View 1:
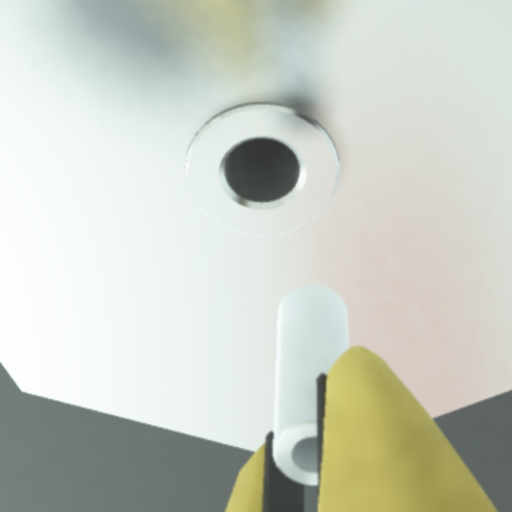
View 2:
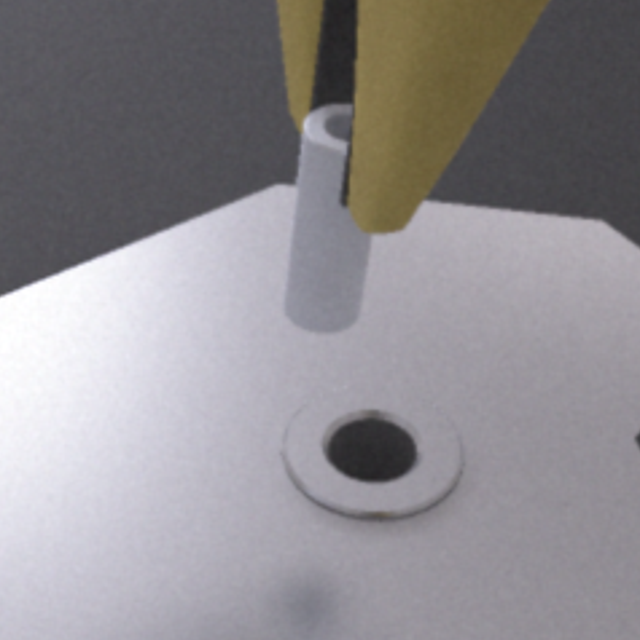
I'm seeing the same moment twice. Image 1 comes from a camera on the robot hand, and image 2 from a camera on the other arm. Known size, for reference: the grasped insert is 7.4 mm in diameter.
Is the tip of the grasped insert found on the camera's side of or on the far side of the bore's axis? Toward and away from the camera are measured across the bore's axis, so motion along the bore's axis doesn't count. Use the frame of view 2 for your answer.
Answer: Camera's side
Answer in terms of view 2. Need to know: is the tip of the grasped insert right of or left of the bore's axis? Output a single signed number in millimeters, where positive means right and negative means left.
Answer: -6
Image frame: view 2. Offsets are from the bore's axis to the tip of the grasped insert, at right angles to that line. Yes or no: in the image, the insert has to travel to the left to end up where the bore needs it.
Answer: No
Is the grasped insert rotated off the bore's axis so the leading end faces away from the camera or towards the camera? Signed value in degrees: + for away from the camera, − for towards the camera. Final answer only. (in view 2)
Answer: 0
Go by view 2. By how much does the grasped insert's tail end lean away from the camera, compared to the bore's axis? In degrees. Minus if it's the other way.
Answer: 0
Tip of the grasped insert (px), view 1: [312, 313]
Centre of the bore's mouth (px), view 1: [262, 173]
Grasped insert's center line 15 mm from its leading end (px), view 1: [313, 410]
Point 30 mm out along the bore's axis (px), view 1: [262, 342]
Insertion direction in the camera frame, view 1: [-0.01, -0.40, 0.92]
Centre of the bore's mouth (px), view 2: [372, 445]
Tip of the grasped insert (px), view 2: [321, 307]
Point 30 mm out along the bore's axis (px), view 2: [390, 222]
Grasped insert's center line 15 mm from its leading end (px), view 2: [339, 181]
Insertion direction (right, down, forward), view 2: [0.01, 0.74, 0.67]
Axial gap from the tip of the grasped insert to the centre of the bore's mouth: 21 mm
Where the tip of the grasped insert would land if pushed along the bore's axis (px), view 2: [314, 460]
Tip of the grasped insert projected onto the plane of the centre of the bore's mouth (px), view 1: [305, 199]
